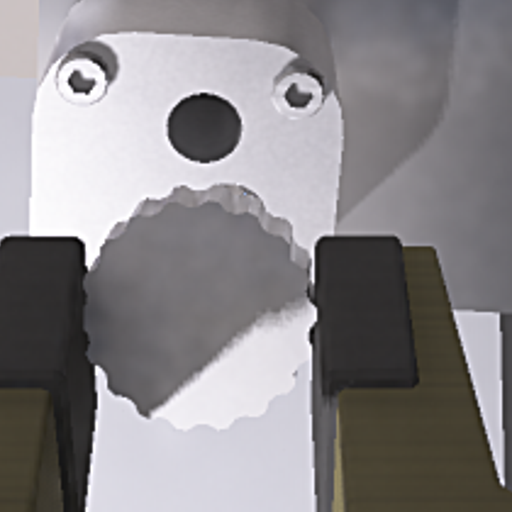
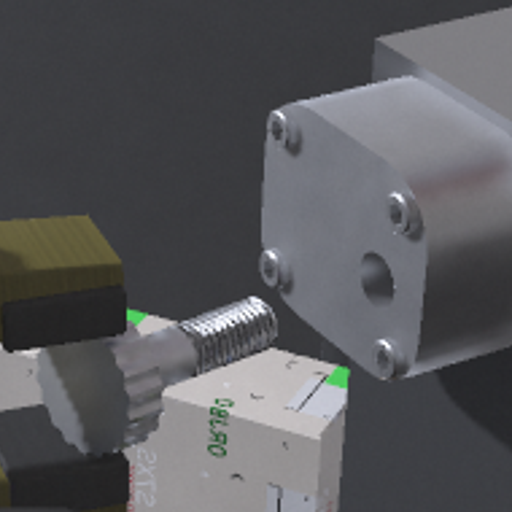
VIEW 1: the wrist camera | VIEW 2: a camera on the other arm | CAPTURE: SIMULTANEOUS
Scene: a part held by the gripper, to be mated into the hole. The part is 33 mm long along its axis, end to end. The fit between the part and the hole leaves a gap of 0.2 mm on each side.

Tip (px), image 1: (229,219)
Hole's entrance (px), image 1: (204,128)
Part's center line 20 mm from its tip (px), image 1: (212,272)
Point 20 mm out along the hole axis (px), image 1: (198,205)
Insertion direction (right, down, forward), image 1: [0.00, -0.37, 0.93]
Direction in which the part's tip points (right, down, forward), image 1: [0.06, -0.16, 0.99]
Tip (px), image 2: (259,323)
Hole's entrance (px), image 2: (376,280)
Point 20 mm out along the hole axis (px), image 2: (259,313)
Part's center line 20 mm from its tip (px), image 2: (156,361)
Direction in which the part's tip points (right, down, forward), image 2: [0.77, -0.26, 0.58]
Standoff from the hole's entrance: 18 mm
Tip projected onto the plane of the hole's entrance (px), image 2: (366,293)
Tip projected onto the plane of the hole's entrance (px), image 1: (231,147)
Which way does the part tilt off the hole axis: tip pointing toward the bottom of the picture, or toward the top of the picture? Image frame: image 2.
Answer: Up
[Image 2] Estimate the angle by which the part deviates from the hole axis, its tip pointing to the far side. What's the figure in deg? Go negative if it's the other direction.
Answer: 13
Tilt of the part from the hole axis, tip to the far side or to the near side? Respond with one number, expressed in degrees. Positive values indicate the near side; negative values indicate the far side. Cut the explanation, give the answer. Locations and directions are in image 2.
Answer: -13
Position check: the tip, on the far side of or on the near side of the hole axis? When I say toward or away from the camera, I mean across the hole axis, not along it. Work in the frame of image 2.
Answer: Far side
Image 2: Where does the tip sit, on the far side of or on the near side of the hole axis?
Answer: Far side
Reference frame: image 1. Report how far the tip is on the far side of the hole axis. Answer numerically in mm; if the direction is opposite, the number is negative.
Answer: 2
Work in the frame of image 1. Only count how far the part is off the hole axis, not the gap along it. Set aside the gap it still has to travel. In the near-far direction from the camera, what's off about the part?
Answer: It's too far from the camera.
